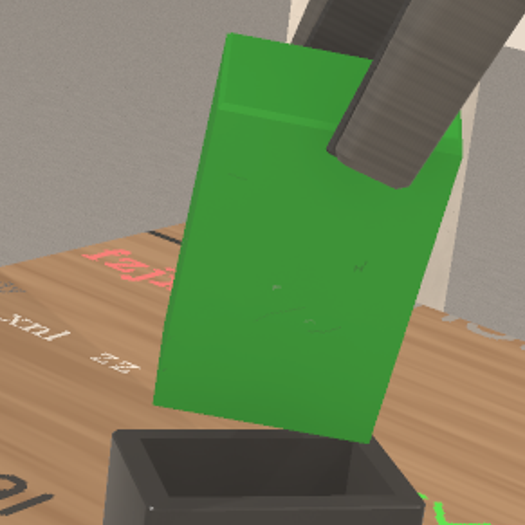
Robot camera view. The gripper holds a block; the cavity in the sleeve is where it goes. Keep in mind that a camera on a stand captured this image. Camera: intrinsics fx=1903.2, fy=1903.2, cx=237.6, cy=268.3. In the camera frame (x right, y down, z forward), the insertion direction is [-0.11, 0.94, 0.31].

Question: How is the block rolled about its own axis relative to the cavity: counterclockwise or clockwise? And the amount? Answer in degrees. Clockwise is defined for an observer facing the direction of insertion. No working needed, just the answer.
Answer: Clockwise, 15.4°

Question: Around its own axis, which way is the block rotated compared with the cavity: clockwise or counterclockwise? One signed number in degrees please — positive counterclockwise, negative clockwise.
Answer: -15.4

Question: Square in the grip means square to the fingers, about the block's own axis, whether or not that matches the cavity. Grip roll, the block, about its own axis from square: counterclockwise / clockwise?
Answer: Clockwise

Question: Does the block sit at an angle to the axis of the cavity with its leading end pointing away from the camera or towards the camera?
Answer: Away

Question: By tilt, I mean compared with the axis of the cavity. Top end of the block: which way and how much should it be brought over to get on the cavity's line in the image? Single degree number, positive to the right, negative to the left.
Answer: -5.8°

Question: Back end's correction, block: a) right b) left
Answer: b

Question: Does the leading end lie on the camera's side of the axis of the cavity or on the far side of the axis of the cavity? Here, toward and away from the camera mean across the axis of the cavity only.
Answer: Far side

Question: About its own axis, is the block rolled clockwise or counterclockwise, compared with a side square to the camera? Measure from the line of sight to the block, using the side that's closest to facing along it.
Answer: Counterclockwise

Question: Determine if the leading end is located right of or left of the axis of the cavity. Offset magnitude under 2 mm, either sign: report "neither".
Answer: Left

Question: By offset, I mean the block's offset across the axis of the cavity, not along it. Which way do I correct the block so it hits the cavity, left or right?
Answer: right

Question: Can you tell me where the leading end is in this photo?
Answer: (263, 386)

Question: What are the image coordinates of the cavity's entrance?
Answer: (266, 466)

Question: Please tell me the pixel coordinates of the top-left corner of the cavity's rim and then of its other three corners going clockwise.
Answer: (139, 438), (353, 438), (396, 495), (169, 497)

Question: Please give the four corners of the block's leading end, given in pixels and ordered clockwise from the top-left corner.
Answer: (167, 331), (364, 367), (363, 443), (156, 406)

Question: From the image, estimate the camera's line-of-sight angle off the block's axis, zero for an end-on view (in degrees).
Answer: 47.5°

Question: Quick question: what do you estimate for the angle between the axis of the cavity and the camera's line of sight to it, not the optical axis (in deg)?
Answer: 65.9°

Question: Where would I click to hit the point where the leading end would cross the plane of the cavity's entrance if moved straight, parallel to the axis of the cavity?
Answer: (255, 450)

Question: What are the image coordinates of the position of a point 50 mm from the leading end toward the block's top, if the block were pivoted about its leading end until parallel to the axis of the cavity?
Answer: (294, 143)
